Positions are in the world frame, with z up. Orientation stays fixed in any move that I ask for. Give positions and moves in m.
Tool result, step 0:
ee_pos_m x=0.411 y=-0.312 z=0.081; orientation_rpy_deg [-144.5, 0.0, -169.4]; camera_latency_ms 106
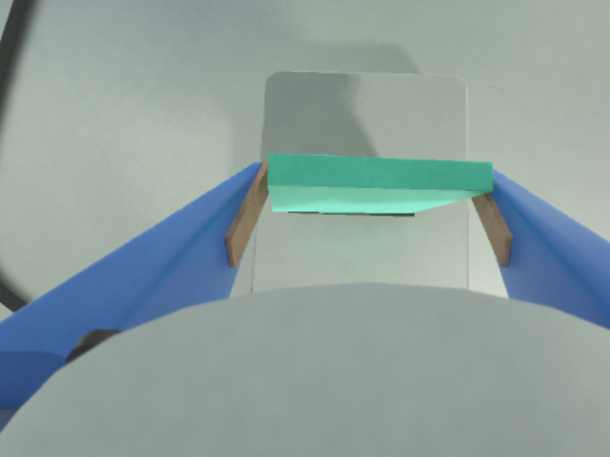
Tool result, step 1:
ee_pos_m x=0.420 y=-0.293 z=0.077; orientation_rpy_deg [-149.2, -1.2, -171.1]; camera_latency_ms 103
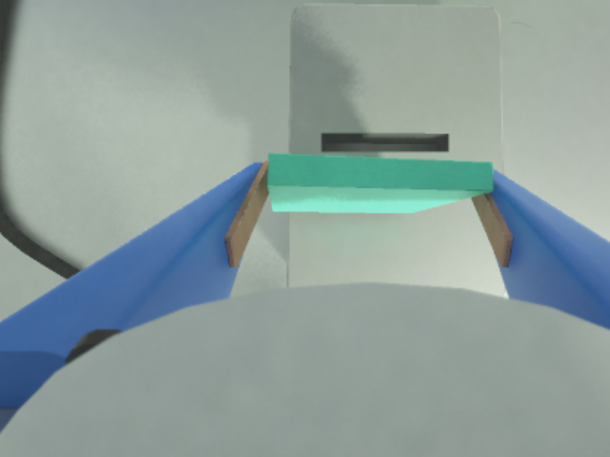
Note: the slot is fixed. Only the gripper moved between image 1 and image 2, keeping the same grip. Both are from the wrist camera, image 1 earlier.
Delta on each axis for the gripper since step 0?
x=0.009 y=0.019 z=-0.004
